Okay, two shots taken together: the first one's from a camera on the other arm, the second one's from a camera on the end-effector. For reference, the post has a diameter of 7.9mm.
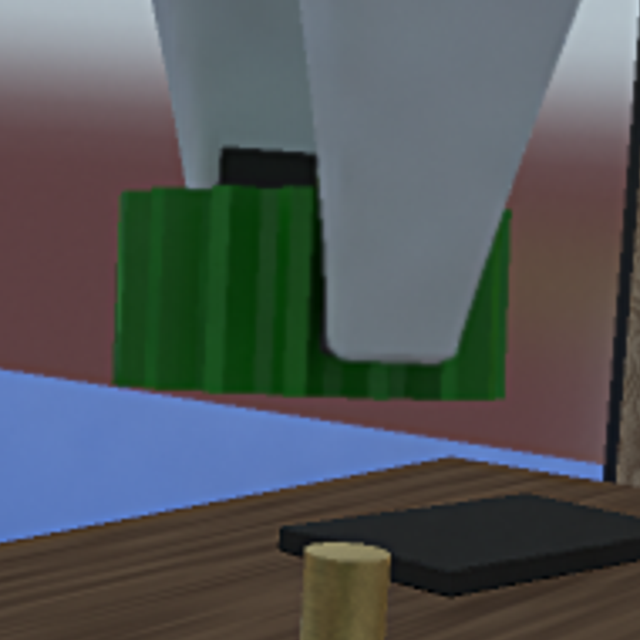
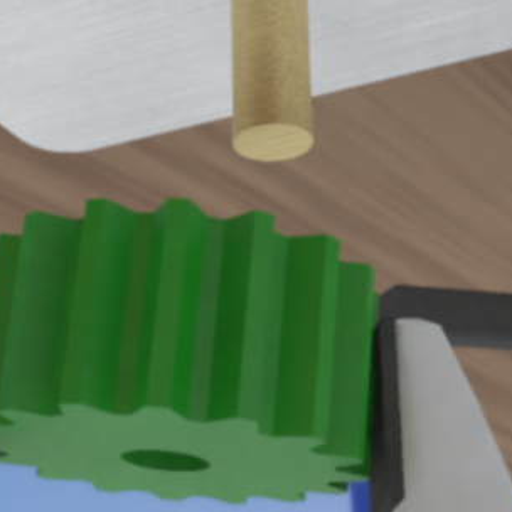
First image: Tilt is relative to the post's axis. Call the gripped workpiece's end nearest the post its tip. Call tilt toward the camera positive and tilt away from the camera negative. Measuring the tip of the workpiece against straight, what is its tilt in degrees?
+6°
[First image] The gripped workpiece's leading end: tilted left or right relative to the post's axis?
right
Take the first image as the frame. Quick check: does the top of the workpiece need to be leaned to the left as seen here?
No.
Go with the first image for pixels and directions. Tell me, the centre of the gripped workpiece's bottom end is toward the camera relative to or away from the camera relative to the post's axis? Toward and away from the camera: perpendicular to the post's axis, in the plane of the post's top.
away
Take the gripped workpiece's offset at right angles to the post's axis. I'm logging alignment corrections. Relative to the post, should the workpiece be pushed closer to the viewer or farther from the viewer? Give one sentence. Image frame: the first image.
It should be pushed closer to the viewer.
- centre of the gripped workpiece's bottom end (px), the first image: [307, 391]
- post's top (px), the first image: [347, 551]
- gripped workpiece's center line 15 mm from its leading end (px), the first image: [314, 235]
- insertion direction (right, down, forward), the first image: [-0.07, 0.99, 0.07]
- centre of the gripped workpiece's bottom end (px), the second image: [184, 280]
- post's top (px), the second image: [272, 142]
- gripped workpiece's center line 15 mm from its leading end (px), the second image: [168, 429]
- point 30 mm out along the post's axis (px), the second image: [280, 439]
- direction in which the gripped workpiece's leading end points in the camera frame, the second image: [0.10, -0.95, 0.29]
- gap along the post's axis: 13.6 mm
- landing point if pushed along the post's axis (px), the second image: [184, 152]
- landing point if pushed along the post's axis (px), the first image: [298, 531]
